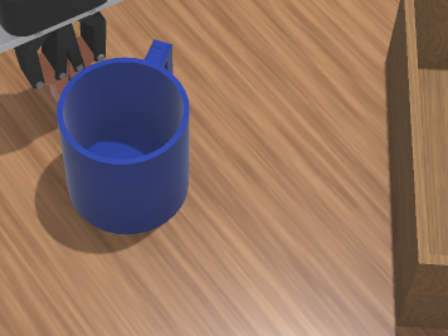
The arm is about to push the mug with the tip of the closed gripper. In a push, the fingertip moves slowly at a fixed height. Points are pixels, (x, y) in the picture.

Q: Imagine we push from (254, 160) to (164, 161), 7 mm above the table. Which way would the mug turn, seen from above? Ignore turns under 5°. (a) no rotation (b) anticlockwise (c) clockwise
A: a
